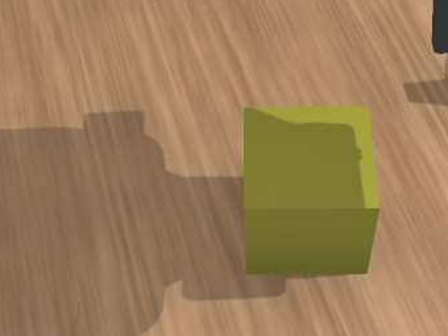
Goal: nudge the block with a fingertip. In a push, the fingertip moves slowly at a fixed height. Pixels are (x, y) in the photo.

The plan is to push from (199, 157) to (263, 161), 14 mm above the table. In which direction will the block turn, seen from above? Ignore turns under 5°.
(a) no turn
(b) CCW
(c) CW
c
